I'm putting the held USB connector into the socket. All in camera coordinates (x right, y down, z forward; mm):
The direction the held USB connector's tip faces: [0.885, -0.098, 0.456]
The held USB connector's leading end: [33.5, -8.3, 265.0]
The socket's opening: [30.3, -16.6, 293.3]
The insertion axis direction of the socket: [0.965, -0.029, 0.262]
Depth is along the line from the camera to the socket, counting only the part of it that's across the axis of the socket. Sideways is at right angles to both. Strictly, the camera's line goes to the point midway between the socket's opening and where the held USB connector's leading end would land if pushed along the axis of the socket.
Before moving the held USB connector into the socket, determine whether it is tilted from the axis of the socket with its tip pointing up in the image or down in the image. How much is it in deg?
Up, 4°
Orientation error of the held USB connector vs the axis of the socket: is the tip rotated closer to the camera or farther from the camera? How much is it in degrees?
Farther, 12°
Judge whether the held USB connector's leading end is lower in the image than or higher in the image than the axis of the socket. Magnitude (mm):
Lower, 7.2 mm
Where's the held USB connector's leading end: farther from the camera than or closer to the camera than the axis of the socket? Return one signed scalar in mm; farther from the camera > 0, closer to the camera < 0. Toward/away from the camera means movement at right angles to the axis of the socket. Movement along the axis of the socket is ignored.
-28.5
